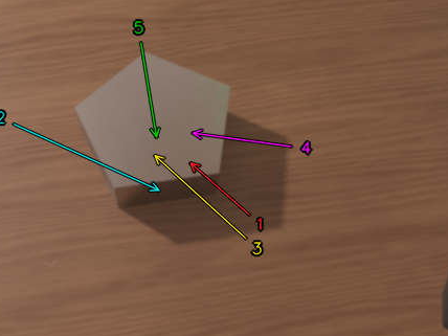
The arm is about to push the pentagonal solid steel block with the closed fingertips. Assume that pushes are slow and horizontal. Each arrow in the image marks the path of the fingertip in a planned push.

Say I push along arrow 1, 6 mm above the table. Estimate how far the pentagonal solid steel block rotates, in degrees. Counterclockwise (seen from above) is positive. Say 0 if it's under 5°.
0
